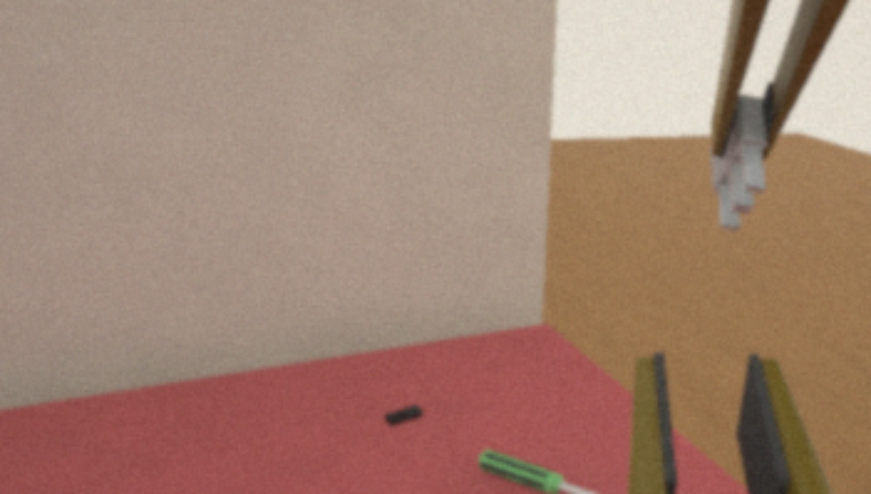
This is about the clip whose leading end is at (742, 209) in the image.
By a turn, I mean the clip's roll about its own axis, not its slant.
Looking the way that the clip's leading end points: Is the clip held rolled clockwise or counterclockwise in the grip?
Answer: Counterclockwise
